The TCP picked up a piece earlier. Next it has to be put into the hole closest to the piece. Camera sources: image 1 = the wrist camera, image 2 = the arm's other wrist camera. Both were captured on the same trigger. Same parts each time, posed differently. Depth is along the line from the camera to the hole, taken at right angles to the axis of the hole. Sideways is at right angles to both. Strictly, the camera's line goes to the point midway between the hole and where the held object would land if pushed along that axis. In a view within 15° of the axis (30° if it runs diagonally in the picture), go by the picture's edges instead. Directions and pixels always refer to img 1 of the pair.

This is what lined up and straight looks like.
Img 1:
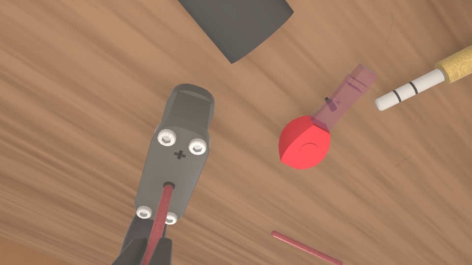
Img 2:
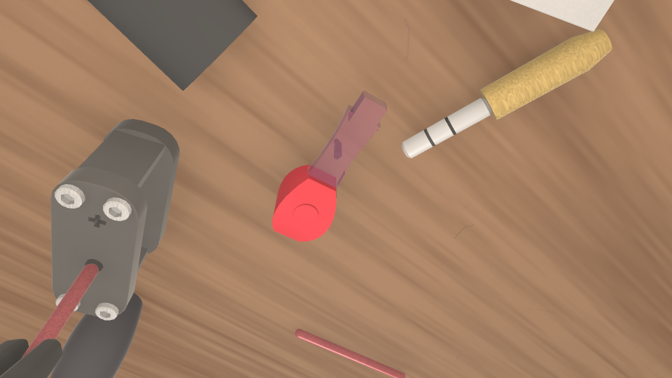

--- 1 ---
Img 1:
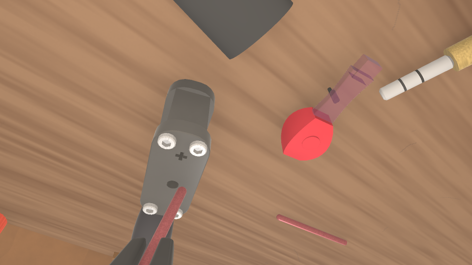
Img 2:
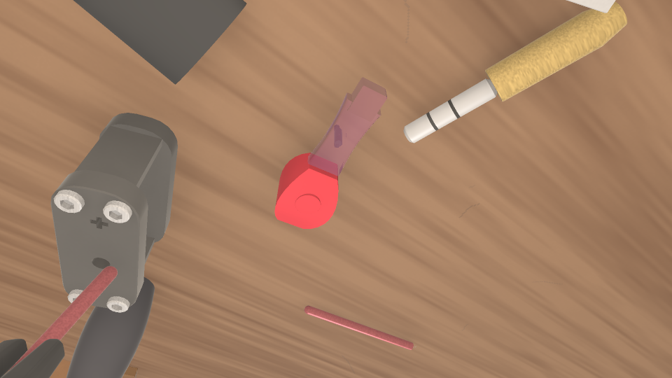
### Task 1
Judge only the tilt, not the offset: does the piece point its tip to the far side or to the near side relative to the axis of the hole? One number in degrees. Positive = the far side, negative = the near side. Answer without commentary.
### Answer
4
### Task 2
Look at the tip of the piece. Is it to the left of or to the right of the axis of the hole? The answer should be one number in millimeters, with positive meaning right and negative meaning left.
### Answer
4.8
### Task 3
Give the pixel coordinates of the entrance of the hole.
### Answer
(172, 184)
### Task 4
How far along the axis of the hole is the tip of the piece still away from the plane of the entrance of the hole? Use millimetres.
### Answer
2.3 mm

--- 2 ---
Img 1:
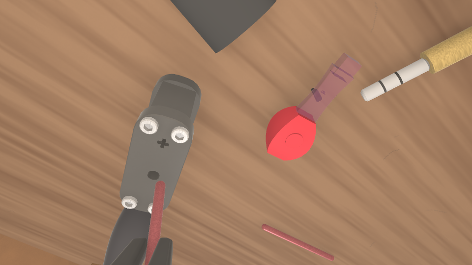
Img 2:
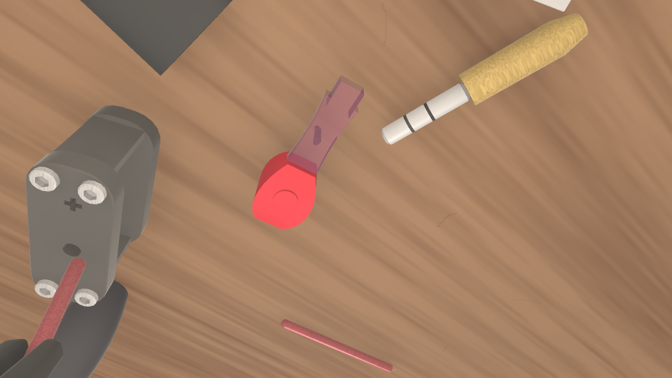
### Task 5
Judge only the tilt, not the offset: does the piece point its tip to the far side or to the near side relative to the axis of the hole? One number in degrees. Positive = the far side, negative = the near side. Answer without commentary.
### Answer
-3
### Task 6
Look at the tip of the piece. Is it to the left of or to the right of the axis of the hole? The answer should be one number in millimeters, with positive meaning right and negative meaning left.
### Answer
3.8
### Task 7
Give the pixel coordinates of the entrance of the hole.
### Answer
(153, 175)
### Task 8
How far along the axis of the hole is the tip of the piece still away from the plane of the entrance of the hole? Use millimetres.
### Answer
3.0 mm

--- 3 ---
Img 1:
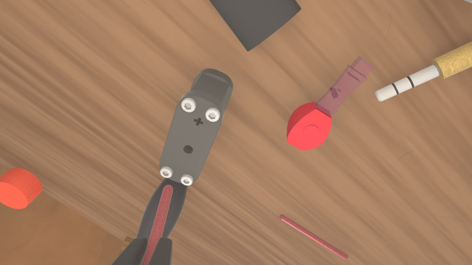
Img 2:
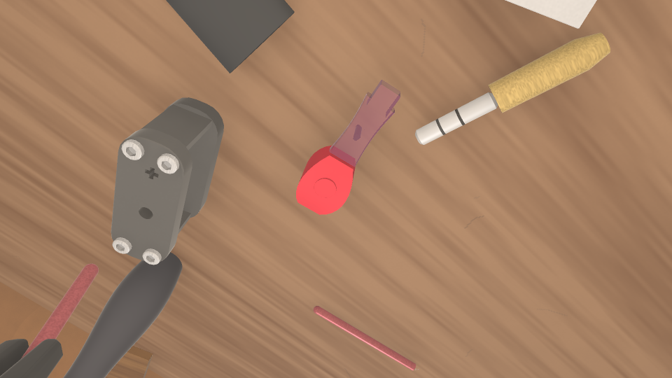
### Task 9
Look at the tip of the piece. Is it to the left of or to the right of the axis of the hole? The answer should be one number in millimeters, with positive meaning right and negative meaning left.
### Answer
-0.6
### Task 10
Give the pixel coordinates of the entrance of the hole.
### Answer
(188, 149)
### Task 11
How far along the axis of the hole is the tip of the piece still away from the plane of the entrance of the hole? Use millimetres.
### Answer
29.6 mm

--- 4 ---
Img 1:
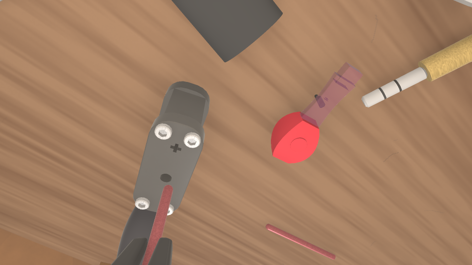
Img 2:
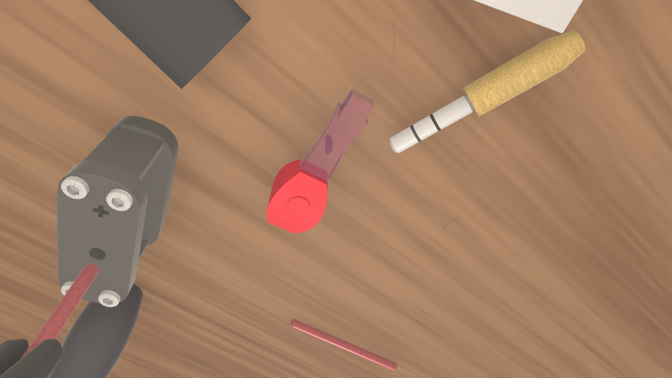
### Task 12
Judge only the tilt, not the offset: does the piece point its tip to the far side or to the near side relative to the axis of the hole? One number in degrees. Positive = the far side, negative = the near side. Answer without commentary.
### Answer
0
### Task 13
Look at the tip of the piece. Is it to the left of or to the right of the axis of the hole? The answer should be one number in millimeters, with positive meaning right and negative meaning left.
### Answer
2.3
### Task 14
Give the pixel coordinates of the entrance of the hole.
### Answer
(165, 178)
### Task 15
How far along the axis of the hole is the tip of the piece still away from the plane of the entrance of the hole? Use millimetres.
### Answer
7.4 mm
